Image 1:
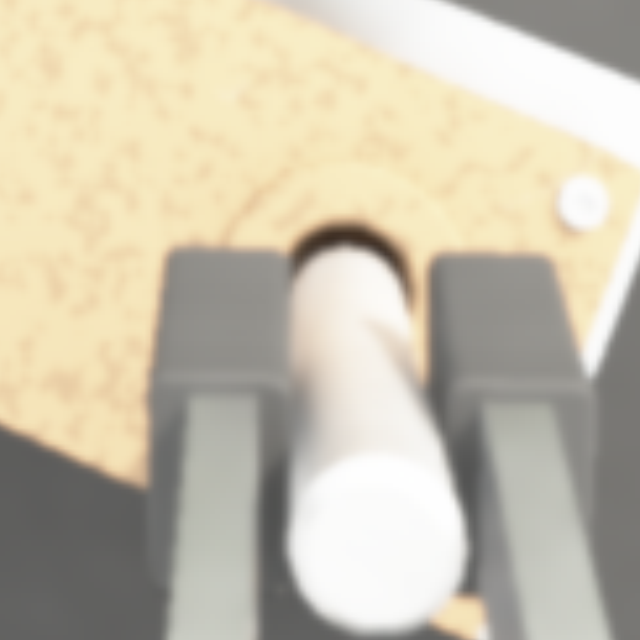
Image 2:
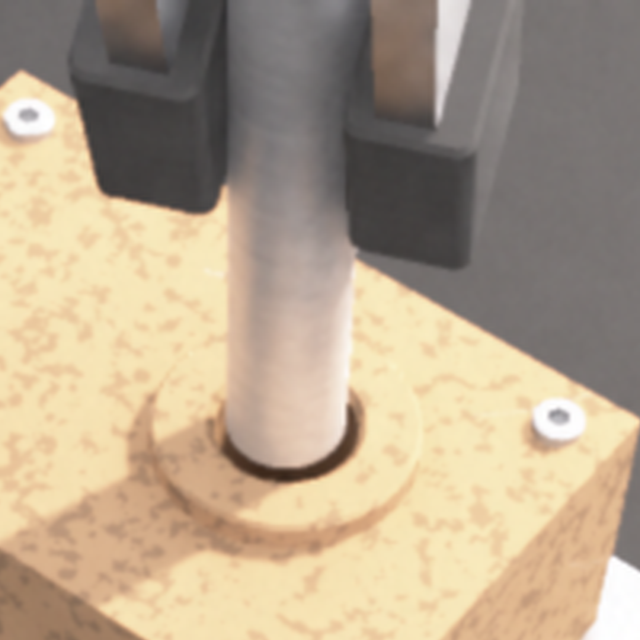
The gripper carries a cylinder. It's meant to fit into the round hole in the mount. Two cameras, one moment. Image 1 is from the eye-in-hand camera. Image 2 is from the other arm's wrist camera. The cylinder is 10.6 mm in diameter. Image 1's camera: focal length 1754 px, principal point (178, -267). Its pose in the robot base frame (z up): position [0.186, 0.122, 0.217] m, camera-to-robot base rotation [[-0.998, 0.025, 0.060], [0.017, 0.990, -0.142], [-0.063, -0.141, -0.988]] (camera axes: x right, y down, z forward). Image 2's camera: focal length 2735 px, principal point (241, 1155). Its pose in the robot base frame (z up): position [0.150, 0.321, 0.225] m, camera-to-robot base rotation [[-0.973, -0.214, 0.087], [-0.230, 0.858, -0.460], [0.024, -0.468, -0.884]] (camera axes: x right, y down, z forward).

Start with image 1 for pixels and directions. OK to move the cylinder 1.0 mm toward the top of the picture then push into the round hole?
Not yet. Tilt the cylinder's back end 4 degrees toward the top of the picture, pivoting on its tip. Then make that move, and push it straight in.
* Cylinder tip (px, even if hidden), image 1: (346, 303)
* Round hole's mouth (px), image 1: (344, 291)
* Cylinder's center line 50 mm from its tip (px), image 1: (368, 481)
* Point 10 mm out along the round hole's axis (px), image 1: (347, 310)
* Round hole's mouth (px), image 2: (286, 421)
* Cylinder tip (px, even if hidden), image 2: (285, 427)
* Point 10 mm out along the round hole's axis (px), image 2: (290, 340)
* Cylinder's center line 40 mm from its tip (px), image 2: (297, 80)
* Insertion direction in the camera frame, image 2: [-0.02, 0.47, 0.88]
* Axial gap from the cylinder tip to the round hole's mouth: 0.4 mm
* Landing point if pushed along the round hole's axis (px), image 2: (285, 430)
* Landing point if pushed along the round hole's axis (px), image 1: (345, 302)
